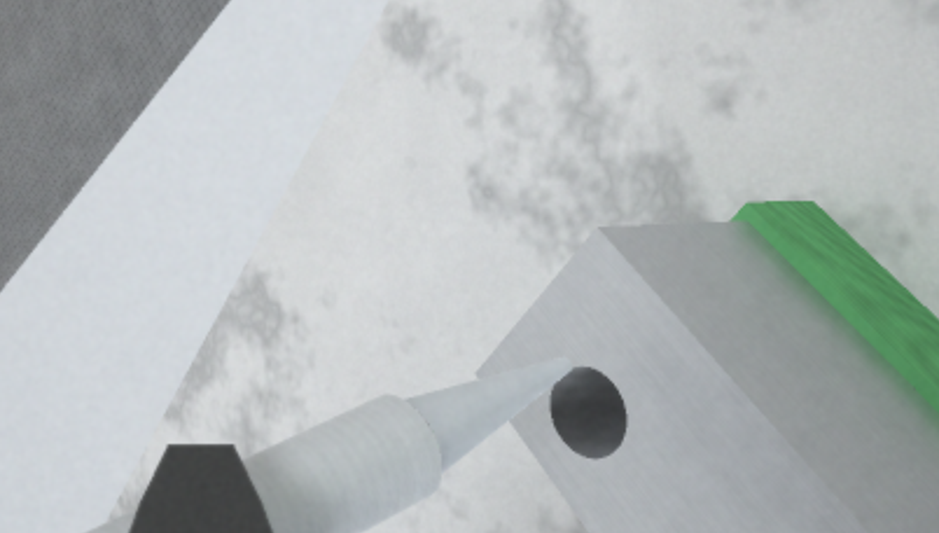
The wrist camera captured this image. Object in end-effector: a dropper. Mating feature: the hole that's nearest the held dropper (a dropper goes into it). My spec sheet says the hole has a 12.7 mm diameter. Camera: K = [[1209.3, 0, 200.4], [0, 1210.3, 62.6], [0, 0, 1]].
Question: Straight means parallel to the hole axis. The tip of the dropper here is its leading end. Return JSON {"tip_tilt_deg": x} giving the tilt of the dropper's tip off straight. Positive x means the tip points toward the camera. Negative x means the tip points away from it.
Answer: {"tip_tilt_deg": 9}
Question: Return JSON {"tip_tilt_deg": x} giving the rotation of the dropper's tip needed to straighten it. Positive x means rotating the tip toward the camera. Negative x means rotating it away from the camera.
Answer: {"tip_tilt_deg": -9}
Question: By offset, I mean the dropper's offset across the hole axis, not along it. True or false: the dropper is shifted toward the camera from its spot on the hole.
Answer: True
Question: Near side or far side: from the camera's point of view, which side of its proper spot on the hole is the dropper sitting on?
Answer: Near side
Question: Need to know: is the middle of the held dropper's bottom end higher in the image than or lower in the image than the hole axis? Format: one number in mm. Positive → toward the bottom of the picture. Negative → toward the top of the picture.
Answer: -6.7
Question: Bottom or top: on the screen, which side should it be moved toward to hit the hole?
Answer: bottom
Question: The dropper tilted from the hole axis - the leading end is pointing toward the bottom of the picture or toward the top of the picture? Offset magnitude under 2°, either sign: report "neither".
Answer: up
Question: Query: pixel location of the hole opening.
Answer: (587, 412)
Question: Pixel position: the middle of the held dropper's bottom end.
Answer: (566, 364)
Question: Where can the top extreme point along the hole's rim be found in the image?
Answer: (575, 366)
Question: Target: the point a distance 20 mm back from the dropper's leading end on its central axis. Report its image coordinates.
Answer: (462, 416)
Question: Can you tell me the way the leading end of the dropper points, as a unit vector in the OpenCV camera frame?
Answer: [0.82, -0.20, 0.54]
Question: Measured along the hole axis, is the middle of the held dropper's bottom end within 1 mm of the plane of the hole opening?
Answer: no
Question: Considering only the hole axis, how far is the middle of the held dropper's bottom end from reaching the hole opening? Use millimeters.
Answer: 8.7 mm
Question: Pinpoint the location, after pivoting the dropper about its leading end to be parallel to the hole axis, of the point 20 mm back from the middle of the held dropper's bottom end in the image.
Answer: (469, 379)
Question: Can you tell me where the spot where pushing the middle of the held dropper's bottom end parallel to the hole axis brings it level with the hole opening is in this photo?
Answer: (604, 358)
